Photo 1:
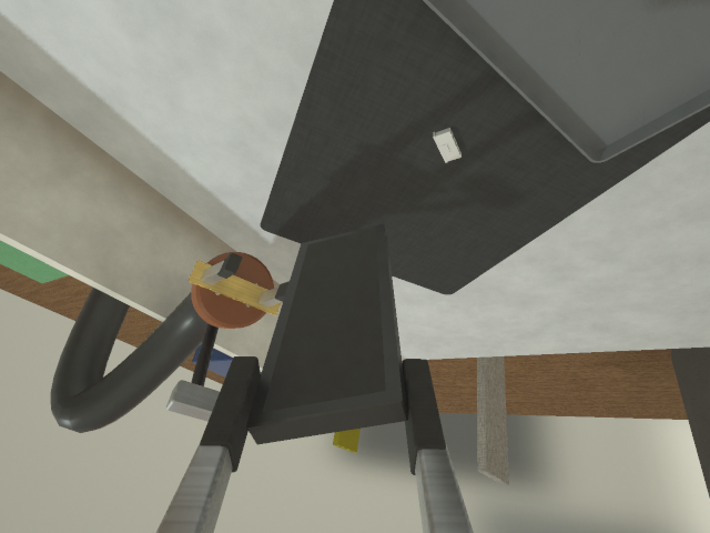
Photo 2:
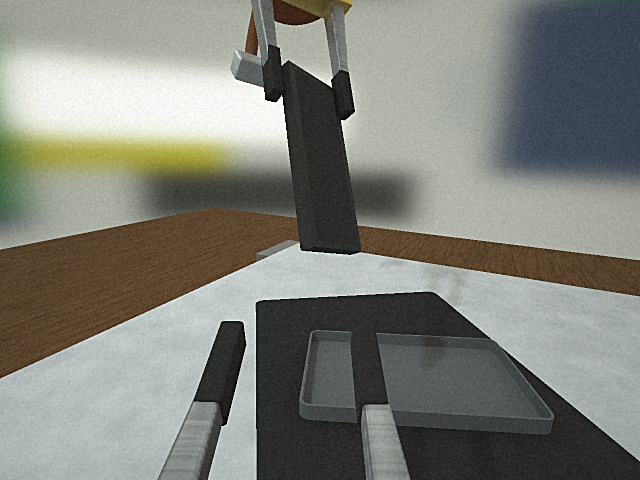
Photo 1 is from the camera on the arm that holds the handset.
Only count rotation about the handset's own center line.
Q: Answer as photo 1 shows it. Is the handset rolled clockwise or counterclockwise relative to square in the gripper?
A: counterclockwise
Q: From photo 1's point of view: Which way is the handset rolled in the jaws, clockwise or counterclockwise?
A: counterclockwise
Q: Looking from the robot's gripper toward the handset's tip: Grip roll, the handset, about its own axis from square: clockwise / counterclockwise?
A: counterclockwise
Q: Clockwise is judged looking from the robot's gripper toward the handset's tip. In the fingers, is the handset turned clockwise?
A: no
